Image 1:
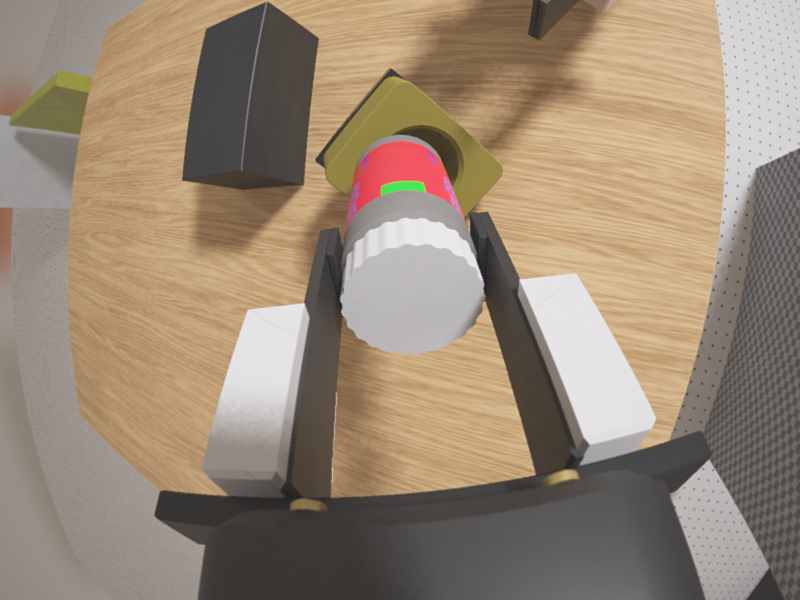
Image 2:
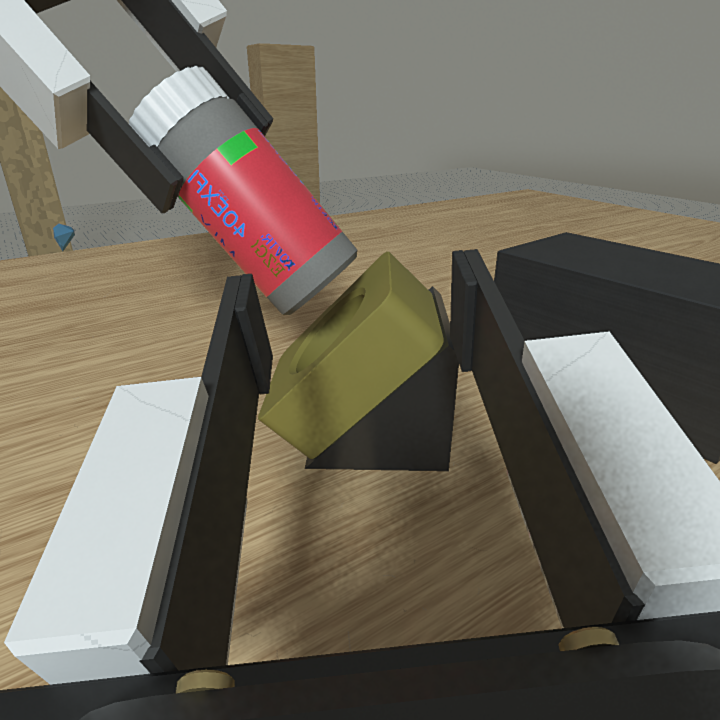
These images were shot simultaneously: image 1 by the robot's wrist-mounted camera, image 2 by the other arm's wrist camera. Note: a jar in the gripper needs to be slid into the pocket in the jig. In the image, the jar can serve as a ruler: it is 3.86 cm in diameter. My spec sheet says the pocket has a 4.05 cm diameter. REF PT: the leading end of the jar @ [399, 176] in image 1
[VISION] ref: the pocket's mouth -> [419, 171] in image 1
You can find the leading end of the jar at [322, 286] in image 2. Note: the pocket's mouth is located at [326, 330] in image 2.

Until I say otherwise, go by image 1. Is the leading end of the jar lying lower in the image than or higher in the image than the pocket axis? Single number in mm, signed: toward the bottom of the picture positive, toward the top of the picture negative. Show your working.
Leading end at [399, 176], pocket at [419, 171]
Gap along the axis ≈ 12.1 mm
Pushed straight in, it lands at [393, 167]
Its miss has a component of 5.3 px toward the top of the picture
Scale that way ≈ 2.03 px/mm
Offset = 5.3 / 2.03 = 2.6 mm
Answer: -2.6
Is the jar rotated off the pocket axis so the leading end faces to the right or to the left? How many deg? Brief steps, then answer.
Leading end at [399, 176]
50 mm back along its center line: [405, 235]
If it were straight, that would be at [431, 226]
The difference has a component of 25.1 px to the left
At about 3.05 px/mm, that's 25.1 / 3.05 = 8.2 mm
Its rear end leans asin(8.2 / 50) = 9° that way, so its leading end points to the right
Answer: right, 9 degrees
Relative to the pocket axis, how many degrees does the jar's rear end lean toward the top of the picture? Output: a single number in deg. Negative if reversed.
-3
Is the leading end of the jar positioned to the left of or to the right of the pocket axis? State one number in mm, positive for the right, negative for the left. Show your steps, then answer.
Leading end at [399, 176], pocket at [419, 171]
Gap along the axis ≈ 12.1 mm
Pushed straight in, it lands at [393, 167]
Its miss has a component of 25.4 px to the left
Scale that way ≈ 2.13 px/mm
Offset = 25.4 / 2.13 = 11.9 mm
Answer: -11.9
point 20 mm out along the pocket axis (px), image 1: [431, 185]
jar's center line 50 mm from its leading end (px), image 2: [234, 182]
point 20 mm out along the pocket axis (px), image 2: [287, 296]
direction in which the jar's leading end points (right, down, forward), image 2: [0.64, 0.74, 0.20]
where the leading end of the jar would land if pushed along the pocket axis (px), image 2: [345, 306]
